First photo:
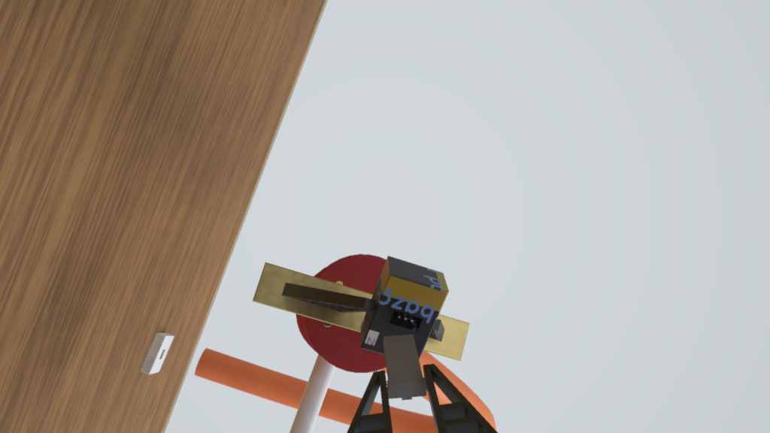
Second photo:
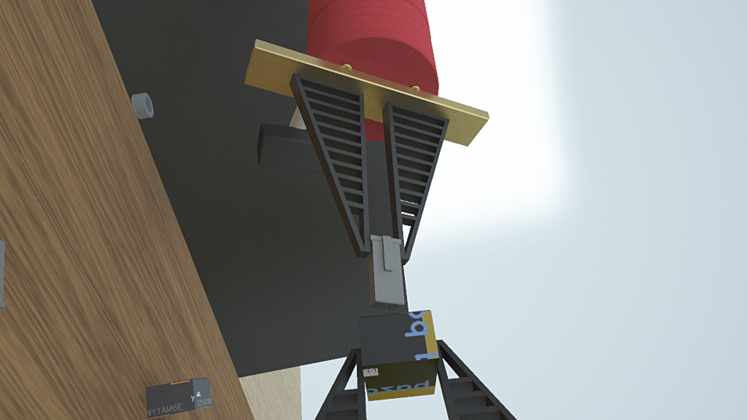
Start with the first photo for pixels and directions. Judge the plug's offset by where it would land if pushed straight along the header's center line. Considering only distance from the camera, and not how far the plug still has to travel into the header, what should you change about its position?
Move it closer to the camera
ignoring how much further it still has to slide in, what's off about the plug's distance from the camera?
it's too far
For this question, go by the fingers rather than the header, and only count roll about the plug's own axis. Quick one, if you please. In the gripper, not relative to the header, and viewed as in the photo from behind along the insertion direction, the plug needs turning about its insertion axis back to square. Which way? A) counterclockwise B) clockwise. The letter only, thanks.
A
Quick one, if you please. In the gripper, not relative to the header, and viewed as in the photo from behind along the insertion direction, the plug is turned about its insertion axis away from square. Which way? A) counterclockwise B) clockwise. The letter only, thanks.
B
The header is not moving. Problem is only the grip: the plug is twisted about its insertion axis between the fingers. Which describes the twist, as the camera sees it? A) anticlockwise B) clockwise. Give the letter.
B
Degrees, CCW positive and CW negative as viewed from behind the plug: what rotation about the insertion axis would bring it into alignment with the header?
-21°
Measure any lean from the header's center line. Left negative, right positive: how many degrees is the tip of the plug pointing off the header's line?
-2°
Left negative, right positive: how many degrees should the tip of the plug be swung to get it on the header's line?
2°
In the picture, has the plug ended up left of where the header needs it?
Yes
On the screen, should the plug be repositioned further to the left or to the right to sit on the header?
It should be repositioned further to the right.
